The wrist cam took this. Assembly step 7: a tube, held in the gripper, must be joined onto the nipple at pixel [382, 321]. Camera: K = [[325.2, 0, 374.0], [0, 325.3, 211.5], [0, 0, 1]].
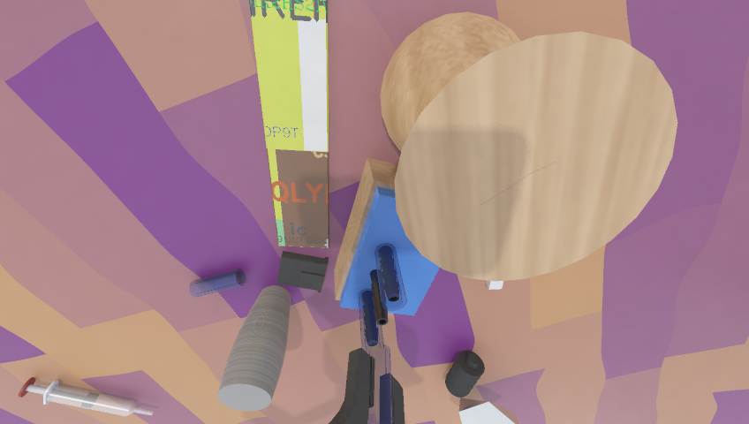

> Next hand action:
Tilt the tube's rear end 6.3° right and 3.8° away from the camera, pivoting on its leading end. Shift the tube 3 mm right and 4 mm towards the camera. Then guide it straight on.
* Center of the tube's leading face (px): (377, 350)
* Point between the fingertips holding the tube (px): (377, 367)
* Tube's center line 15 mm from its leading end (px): (377, 388)
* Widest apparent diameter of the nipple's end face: 11 px
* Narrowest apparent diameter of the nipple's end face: 7 px
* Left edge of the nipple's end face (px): (376, 322)
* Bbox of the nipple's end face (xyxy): [376, 318, 388, 325]
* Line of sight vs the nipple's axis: 53.6°
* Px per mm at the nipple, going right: 2.5
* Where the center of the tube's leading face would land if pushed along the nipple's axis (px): (375, 329)
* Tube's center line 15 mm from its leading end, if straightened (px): (382, 389)
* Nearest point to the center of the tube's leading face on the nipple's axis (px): (385, 342)
